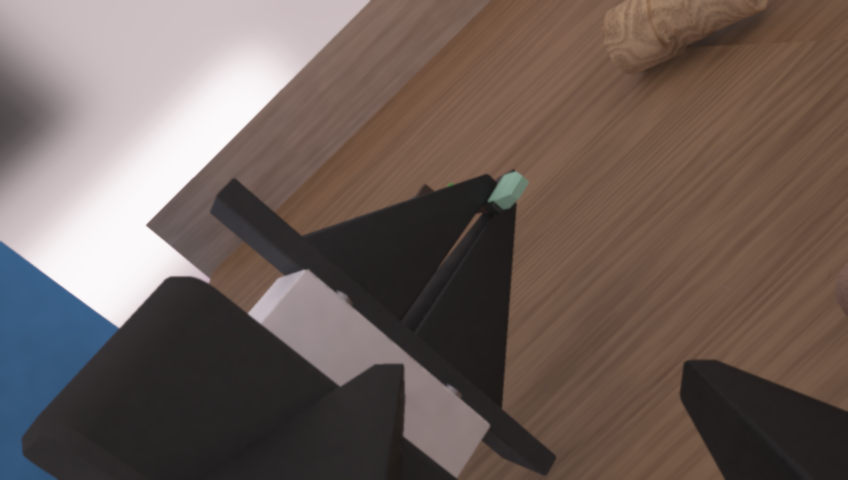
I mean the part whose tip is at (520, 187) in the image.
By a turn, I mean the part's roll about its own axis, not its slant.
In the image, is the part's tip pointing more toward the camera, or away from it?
Toward
